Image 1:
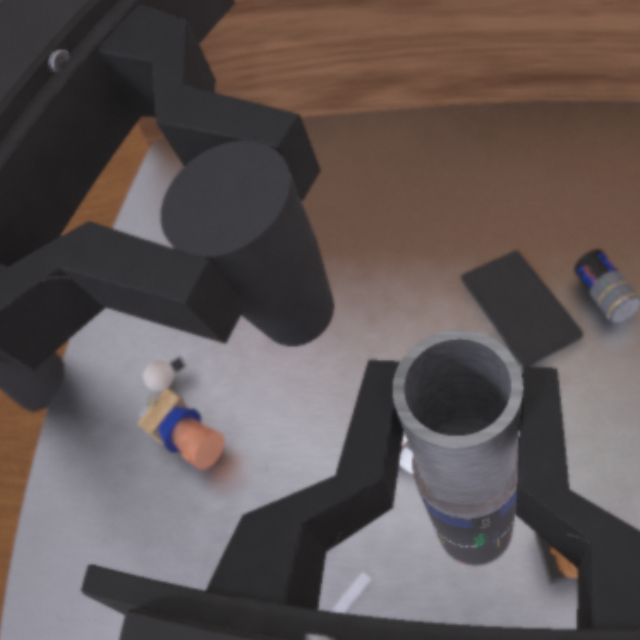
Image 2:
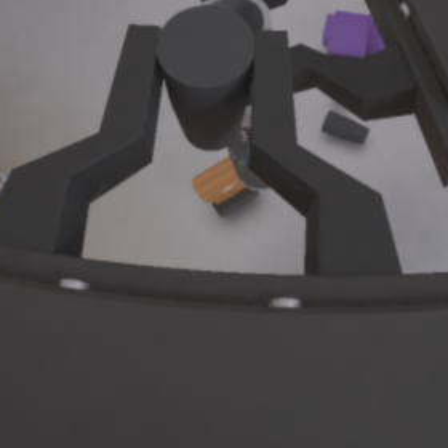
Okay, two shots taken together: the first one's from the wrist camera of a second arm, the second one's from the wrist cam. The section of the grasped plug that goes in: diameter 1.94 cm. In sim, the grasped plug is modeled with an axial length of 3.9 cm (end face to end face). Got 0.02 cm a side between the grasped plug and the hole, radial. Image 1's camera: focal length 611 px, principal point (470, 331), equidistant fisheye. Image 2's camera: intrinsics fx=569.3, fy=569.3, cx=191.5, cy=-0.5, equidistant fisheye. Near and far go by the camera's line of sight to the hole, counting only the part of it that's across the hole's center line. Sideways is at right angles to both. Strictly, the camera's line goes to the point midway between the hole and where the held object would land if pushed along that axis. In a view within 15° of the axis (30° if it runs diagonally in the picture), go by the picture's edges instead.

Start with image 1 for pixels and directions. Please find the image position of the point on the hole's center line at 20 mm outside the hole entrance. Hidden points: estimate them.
(450, 330)
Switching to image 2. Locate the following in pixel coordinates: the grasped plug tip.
(211, 124)
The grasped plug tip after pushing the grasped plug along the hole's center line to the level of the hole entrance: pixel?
(213, 130)
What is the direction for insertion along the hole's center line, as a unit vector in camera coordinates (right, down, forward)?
[0.18, 0.58, 0.79]
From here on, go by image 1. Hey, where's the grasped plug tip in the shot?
(296, 310)
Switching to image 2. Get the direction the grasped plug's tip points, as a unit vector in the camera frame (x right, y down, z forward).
[0.06, 0.61, 0.79]
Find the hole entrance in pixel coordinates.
(231, 22)
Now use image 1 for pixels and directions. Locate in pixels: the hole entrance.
(457, 385)
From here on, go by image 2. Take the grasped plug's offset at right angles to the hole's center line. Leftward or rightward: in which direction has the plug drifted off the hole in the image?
Leftward
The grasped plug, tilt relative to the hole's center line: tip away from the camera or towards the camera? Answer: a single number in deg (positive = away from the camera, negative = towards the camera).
0
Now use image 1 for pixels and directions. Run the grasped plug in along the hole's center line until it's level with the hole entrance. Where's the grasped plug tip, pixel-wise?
(301, 320)
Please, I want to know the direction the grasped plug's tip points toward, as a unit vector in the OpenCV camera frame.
[0.04, 0.40, 0.92]
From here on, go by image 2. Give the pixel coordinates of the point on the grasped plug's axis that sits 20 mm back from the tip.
(208, 88)
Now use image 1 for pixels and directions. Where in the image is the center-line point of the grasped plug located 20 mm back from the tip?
(263, 259)
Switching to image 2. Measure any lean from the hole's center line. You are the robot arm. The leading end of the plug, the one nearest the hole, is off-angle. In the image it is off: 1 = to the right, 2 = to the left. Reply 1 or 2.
2
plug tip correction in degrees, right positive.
7
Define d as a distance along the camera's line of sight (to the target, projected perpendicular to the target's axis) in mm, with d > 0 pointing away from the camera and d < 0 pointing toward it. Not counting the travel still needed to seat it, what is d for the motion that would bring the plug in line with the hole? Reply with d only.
32
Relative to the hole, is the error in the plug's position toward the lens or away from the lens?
Toward the lens
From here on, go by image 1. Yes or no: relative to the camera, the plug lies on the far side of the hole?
Yes
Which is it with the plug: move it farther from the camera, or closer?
Move it closer to the camera, 25 mm.
